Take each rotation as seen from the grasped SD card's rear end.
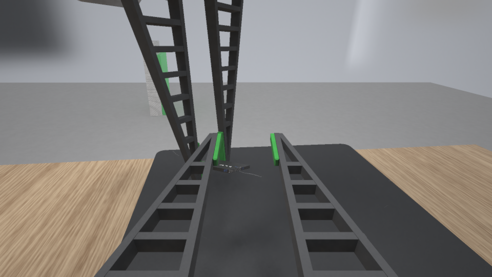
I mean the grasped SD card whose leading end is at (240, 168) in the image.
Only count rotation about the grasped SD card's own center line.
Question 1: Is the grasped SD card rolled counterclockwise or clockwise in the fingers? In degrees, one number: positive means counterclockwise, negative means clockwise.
15
